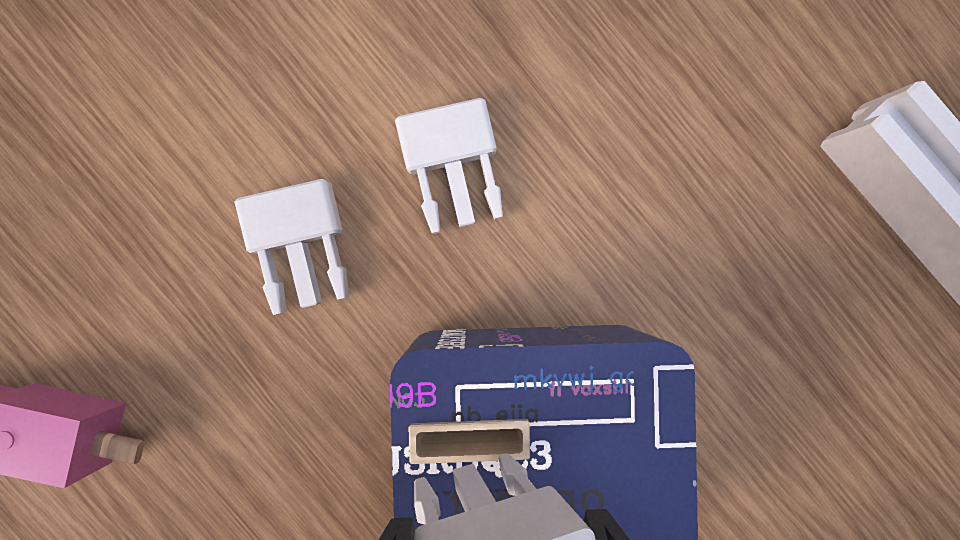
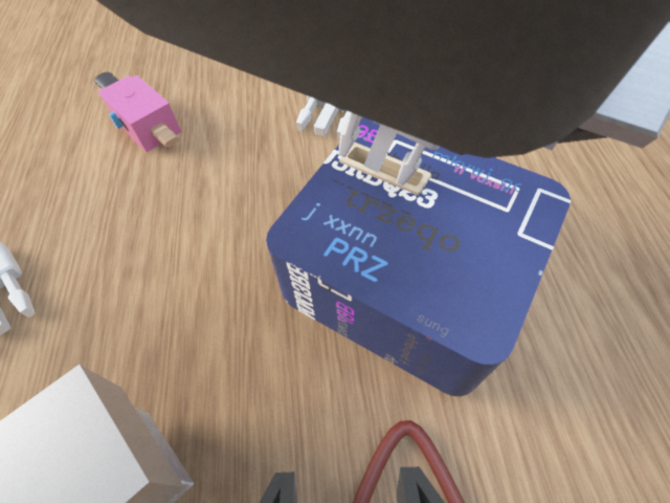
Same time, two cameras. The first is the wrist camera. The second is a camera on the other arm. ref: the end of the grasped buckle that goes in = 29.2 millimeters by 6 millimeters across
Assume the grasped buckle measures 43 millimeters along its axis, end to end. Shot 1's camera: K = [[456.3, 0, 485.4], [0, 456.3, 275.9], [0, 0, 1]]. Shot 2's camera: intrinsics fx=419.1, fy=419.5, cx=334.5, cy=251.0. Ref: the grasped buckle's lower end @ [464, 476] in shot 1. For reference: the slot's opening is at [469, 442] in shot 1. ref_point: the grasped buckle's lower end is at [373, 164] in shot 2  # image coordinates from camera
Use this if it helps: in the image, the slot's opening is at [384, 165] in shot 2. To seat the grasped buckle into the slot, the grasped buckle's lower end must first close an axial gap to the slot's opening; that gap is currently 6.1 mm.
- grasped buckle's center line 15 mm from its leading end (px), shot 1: [478, 504]
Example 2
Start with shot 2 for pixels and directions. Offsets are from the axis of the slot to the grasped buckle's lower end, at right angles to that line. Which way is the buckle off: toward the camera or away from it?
Toward the camera, 5.5 mm.
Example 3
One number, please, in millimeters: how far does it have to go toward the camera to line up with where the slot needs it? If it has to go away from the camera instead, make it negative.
-5.5 mm
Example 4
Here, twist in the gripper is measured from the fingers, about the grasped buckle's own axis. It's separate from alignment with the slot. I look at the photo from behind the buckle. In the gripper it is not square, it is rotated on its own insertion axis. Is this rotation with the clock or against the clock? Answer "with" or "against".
against
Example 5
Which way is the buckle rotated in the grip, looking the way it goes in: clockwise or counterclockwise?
counterclockwise
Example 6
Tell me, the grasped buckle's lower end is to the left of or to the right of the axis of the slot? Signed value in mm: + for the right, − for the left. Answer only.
-4.2
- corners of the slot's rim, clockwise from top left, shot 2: [355, 145], [424, 174], [416, 187], [346, 157]
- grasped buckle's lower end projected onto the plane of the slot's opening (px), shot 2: [372, 175]
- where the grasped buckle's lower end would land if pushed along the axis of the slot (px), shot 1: [464, 466]
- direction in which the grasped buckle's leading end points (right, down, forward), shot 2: [-0.18, 0.40, 0.90]
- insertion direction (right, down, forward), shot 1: [-0.03, -0.02, 1.00]
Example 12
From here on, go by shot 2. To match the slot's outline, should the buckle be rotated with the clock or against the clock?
with
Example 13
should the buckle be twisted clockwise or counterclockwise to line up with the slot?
clockwise
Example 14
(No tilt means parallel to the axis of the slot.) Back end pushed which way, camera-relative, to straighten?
Away from the camera.
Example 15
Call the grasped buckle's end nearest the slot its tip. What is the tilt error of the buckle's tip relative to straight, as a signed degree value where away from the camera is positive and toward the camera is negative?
+6°
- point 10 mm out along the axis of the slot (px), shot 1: [469, 457]
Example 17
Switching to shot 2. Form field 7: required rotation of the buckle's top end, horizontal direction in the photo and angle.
Left, 13°
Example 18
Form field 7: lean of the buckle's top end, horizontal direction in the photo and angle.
Right, 13°
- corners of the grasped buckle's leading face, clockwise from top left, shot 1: [414, 479], [508, 452], [511, 473], [418, 501]
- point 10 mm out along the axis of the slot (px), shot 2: [386, 146]
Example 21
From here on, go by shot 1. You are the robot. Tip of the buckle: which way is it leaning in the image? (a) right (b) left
b
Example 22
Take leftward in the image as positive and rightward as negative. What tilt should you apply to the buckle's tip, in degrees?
-14°
